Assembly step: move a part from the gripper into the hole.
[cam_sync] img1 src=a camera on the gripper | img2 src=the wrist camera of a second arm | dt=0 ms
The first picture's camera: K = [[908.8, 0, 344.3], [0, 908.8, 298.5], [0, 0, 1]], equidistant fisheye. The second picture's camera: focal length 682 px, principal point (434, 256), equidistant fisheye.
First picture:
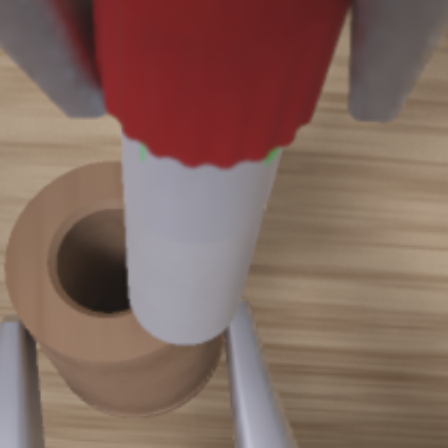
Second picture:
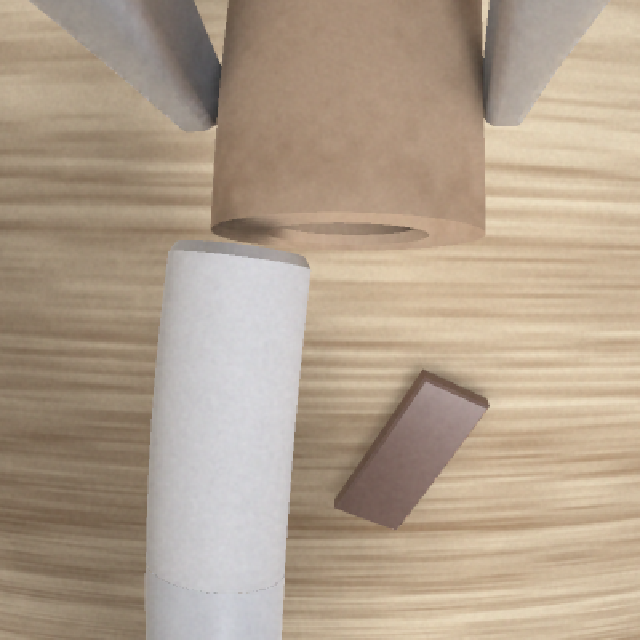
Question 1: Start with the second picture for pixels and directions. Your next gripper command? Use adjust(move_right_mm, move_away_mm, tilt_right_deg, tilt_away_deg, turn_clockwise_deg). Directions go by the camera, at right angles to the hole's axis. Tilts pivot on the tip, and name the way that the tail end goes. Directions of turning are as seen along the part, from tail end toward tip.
adjust(9.8, 4.6, 6, -1, 0)
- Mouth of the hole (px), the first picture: (110, 256)
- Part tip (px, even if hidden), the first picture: (184, 294)
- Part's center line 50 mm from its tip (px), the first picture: (216, 23)
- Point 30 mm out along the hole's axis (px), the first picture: (66, 127)
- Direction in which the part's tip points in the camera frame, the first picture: [-0.20, 0.35, 0.92]
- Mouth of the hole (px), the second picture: (348, 235)
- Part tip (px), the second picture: (240, 250)
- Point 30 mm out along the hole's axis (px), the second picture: (349, 544)
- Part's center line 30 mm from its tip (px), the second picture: (214, 578)
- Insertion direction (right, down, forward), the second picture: [0.00, -0.99, 0.10]
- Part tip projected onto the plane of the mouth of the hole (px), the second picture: (241, 225)
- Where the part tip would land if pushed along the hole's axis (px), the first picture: (185, 301)
